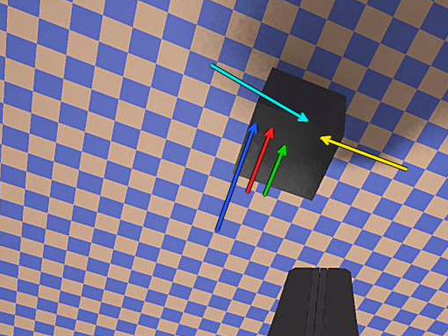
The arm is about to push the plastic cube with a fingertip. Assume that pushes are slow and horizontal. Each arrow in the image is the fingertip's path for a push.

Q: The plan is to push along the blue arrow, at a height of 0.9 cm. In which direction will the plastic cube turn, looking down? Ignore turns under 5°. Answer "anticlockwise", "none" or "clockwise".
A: clockwise

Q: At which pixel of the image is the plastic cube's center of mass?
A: (292, 133)

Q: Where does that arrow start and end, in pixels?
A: From (217, 229) to (255, 124)
